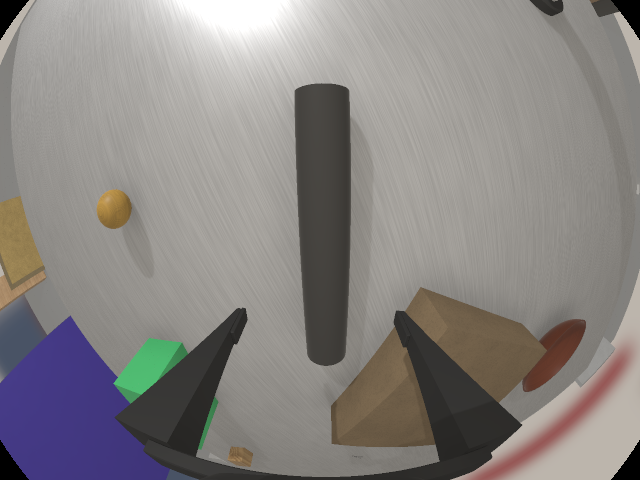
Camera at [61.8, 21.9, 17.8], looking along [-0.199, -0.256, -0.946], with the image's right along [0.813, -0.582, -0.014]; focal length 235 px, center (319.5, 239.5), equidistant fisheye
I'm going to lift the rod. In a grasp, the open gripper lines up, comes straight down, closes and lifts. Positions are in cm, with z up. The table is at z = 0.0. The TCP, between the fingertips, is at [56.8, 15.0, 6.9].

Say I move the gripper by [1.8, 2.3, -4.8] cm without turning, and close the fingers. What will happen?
It's held firmly, and lifts cleanly.

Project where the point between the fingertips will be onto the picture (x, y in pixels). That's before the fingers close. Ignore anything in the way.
[323, 242]

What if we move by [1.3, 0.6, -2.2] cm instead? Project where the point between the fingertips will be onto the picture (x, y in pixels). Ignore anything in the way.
[332, 280]

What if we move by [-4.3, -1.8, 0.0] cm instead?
[284, 361]
